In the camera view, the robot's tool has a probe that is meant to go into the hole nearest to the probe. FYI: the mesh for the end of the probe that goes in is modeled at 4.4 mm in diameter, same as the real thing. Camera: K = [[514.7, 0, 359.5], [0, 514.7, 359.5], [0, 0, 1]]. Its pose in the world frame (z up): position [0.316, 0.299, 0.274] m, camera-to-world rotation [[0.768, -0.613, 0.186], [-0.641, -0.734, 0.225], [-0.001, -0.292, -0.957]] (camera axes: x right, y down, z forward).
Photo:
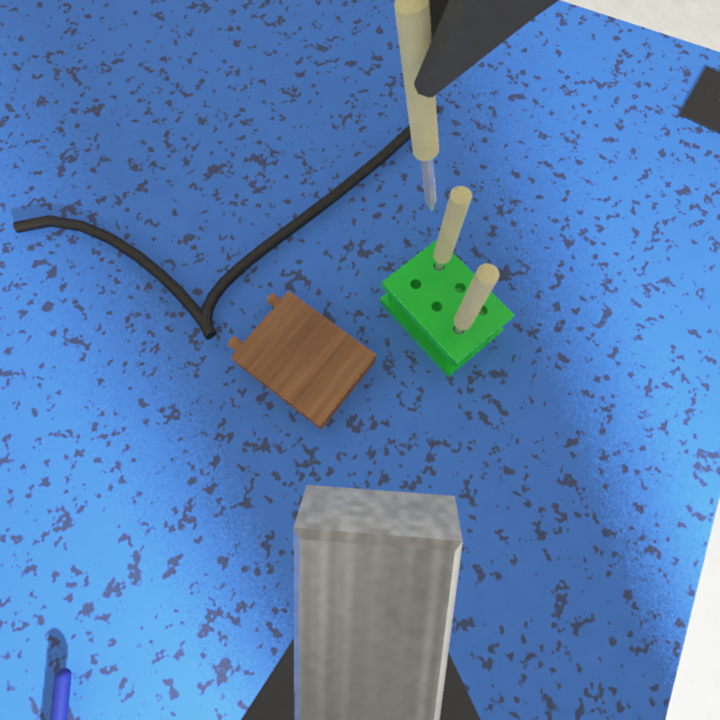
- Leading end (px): (431, 210)
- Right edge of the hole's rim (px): (421, 285)
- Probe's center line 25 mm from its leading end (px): (427, 166)
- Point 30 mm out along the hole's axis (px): (422, 256)
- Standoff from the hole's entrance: 64.2 mm
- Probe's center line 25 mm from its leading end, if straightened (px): (441, 170)
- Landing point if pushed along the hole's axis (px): (415, 280)
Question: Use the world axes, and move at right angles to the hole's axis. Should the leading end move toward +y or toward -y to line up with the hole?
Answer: -y
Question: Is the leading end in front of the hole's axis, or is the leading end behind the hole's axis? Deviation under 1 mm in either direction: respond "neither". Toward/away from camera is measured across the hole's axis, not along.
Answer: Behind
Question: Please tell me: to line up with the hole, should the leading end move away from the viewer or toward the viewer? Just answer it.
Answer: Toward
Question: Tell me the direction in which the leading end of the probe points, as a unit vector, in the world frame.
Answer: [0.09, -0.19, -0.98]
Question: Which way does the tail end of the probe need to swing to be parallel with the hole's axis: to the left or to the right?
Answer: Right
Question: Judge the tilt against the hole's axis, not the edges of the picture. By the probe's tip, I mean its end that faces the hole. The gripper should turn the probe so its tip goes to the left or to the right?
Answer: So the tip goes to the left.
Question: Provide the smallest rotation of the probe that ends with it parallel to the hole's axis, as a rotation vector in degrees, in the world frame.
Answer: [11, 5, 0]
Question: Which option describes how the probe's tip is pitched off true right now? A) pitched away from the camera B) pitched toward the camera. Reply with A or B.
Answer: B
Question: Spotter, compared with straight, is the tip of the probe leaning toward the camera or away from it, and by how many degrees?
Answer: Toward the camera, 3°
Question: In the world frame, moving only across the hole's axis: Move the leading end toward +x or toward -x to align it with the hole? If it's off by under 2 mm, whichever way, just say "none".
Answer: none
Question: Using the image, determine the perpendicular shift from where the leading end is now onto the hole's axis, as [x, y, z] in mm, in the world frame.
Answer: [-1.5, -1.8, 0.0]
